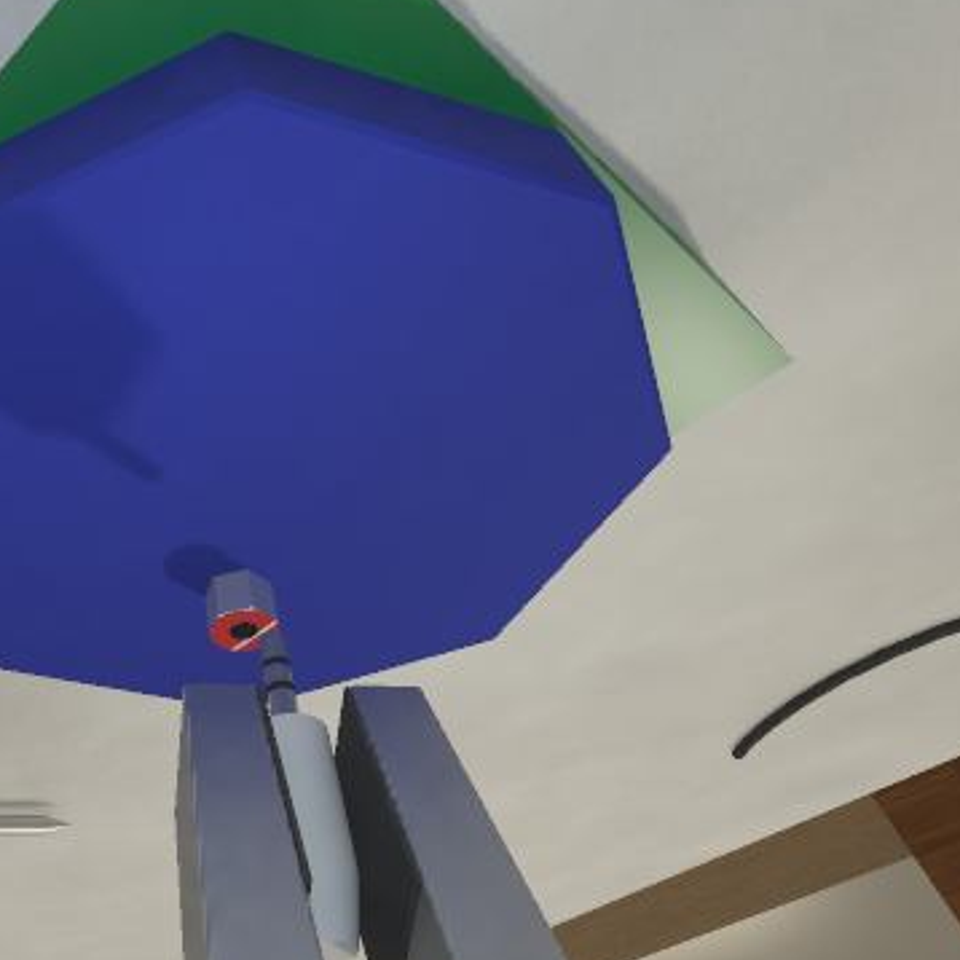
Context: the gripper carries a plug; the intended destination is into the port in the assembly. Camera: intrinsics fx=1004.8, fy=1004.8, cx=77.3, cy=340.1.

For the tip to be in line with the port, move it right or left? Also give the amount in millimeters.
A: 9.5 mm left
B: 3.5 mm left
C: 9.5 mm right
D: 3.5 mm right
B
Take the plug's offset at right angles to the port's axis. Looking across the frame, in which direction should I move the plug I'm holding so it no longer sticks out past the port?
To the left.
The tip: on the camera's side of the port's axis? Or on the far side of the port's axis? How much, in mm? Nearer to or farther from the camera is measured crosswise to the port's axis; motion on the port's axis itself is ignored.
camera's side, 10.8 mm
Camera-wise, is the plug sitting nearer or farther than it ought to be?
nearer
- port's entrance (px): [244, 630]
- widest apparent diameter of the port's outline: 29 px
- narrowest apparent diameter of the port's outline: 17 px
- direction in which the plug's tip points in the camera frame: [0.00, -0.62, 0.78]
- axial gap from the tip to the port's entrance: 8.9 mm
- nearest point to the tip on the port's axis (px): [252, 685]
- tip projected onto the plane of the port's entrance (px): [261, 581]
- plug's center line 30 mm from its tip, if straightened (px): [313, 871]
